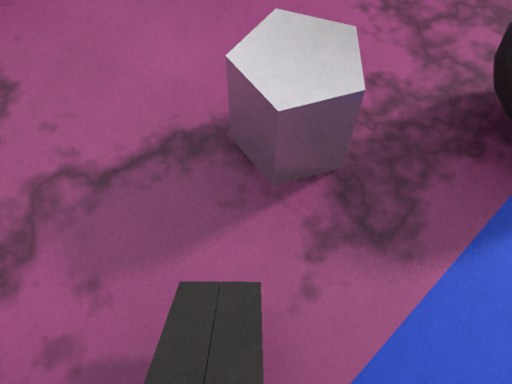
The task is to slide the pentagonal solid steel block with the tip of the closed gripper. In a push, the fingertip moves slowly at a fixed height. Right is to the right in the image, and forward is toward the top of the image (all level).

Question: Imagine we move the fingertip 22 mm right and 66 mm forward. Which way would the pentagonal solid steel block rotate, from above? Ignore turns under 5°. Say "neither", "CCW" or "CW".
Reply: neither

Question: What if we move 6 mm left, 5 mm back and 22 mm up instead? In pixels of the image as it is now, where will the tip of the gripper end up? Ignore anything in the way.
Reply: [194, 306]

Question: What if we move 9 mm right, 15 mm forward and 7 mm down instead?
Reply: [250, 273]
